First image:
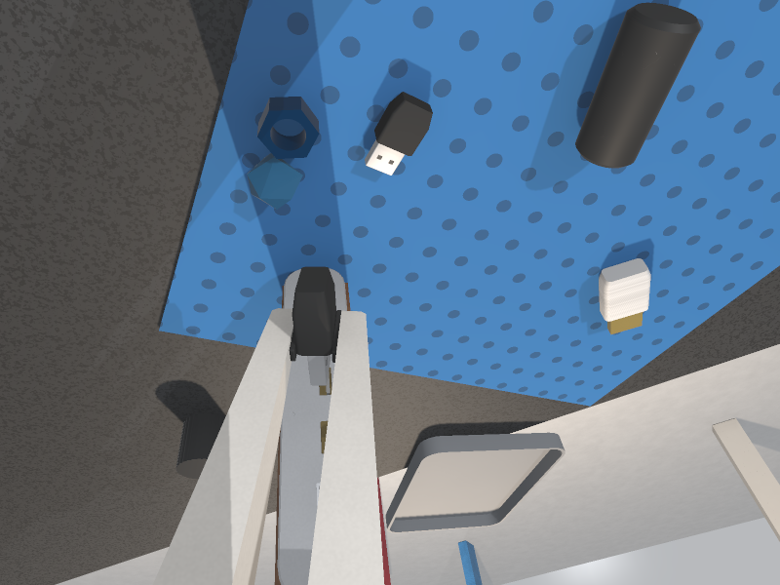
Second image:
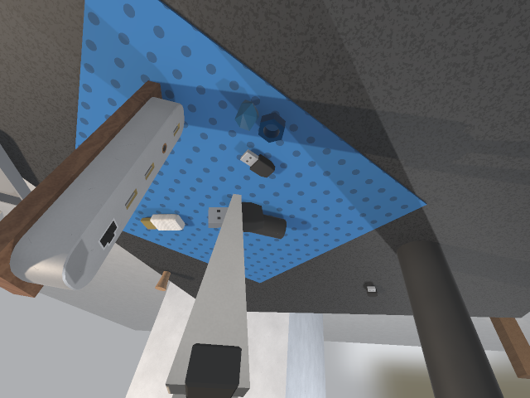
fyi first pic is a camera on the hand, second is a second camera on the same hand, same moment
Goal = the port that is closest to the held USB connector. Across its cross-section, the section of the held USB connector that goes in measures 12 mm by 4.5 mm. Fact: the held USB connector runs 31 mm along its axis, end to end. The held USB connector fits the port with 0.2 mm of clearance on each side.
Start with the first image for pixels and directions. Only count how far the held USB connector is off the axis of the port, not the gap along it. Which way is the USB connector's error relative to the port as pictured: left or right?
Left
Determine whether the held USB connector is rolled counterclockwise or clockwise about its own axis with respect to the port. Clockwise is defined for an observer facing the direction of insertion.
Clockwise
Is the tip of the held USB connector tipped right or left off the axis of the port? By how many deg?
Right, 1°
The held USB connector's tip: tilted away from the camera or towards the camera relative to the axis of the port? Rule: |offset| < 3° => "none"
Towards
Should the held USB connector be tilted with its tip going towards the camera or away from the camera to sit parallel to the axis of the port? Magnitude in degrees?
Away, 15°
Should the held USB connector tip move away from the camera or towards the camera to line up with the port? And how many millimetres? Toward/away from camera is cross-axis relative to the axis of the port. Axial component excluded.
Away, 2 mm
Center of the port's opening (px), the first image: [327, 436]
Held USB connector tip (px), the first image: [321, 371]
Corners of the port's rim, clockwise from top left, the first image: [320, 421], [333, 420], [335, 452], [321, 454]
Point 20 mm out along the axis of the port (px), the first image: [326, 407]
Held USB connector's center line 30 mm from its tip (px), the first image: [312, 281]
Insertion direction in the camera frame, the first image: [-0.06, 0.69, 0.72]
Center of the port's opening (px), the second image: [131, 198]
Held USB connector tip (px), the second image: [208, 217]
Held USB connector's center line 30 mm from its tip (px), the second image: [260, 216]
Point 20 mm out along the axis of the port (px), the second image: [167, 206]
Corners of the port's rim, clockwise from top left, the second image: [136, 187], [137, 193], [127, 210], [124, 204]
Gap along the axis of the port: 44 mm
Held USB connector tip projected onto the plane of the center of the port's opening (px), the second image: [129, 200]
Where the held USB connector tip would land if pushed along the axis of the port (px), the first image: [325, 442]
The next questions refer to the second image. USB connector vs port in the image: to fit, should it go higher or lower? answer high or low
high
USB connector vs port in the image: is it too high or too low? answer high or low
low
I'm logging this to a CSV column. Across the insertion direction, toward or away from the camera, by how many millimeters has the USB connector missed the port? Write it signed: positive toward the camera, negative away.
2
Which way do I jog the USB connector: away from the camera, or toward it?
away
